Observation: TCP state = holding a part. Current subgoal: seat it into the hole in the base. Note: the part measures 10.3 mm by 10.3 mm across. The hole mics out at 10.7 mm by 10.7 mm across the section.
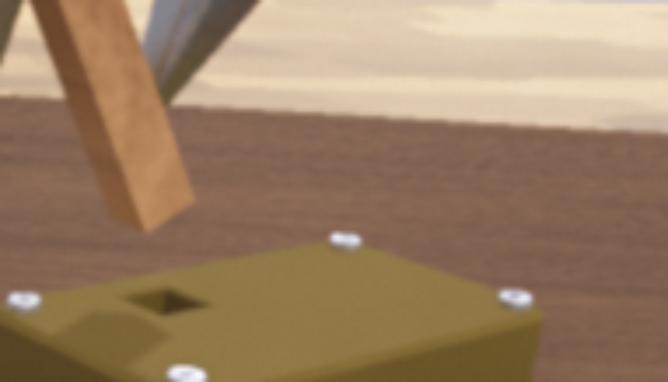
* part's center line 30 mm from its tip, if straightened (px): [171, 24]

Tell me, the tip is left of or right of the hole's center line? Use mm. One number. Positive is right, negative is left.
-3.3

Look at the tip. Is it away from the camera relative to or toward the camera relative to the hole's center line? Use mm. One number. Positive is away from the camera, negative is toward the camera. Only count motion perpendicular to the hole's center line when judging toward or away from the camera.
2.7

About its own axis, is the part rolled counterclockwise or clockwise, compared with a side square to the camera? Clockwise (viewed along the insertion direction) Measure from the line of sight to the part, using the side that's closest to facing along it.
counterclockwise
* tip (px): [153, 210]
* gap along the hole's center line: 14.4 mm

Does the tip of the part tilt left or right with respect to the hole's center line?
right
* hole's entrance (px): [164, 300]
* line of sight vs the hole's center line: 72°
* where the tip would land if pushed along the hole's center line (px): [144, 293]
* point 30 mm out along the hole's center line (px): [183, 120]

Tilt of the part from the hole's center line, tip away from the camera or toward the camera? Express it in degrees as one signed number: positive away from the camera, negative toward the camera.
14
